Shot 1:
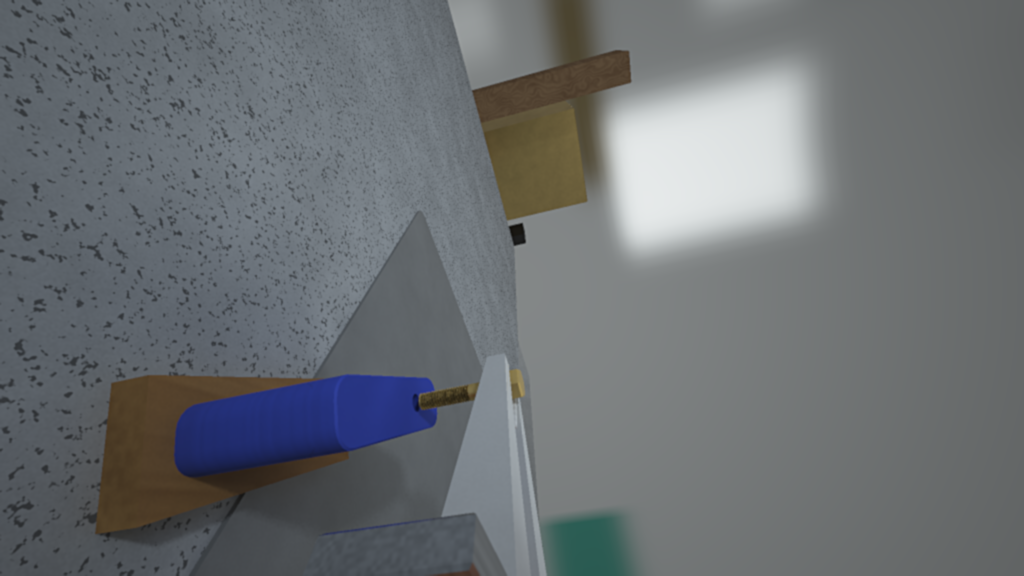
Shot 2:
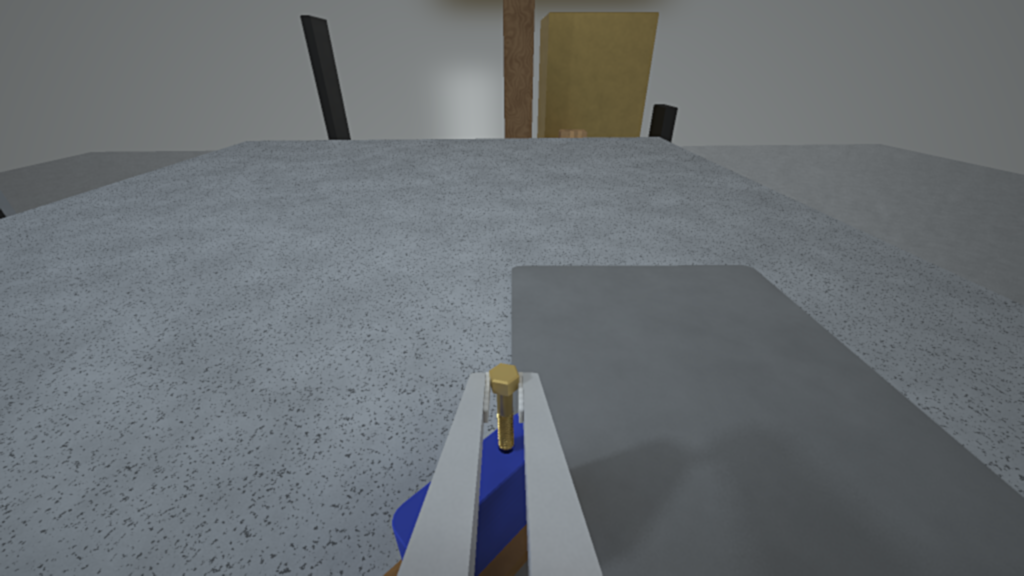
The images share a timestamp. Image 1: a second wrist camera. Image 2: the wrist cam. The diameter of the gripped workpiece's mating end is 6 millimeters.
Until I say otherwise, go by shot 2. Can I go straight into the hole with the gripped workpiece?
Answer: Yes. It's lined up and straight, so push it straight in.
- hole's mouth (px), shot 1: [416, 402]
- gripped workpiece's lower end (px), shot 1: [421, 401]
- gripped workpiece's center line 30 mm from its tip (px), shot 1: [503, 386]
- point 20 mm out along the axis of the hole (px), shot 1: [470, 392]
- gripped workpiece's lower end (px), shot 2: [506, 443]
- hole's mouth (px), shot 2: [506, 446]
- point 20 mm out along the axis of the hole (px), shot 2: [505, 410]
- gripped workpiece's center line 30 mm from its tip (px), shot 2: [504, 386]
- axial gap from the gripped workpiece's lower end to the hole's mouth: 2.1 mm
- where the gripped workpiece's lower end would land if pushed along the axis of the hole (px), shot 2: [506, 447]
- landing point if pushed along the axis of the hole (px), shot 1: [416, 402]
